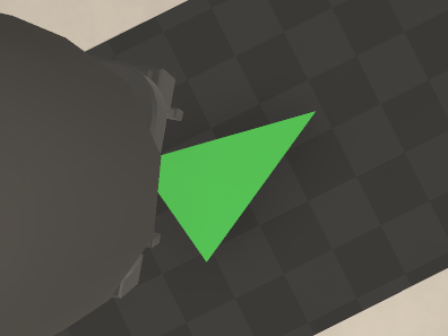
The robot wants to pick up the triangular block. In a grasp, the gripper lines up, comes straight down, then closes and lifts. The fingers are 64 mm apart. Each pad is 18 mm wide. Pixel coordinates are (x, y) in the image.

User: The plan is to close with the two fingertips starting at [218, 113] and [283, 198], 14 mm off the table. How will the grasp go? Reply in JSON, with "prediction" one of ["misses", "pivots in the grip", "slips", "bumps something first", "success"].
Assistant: {"prediction": "success"}
